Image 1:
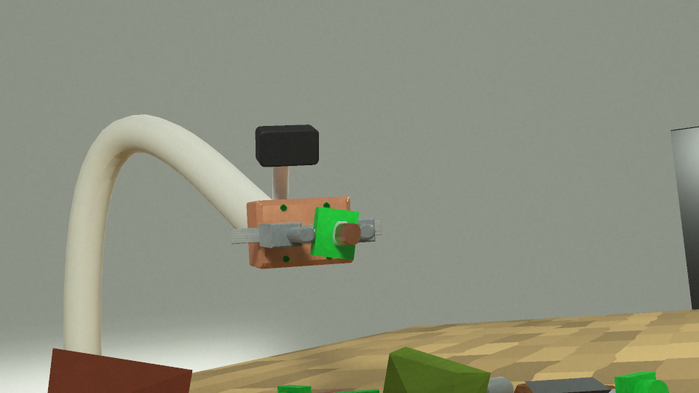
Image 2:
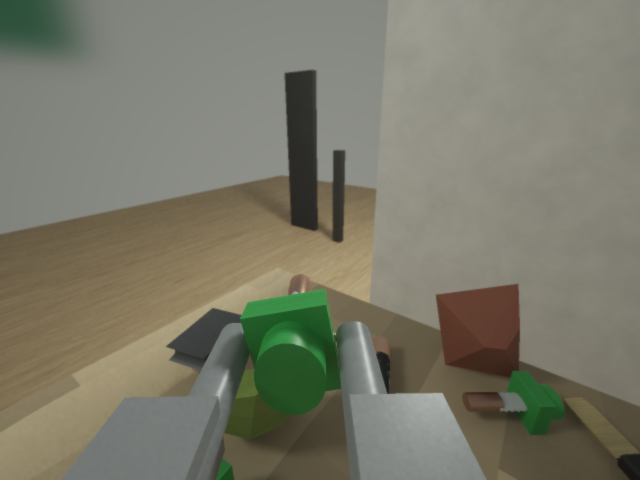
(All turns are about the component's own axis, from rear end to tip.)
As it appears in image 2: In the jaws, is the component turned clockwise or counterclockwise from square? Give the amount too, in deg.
counterclockwise, 10°

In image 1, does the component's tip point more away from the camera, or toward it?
toward

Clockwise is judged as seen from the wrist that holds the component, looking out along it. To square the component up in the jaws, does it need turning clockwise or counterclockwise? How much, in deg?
clockwise, 10°
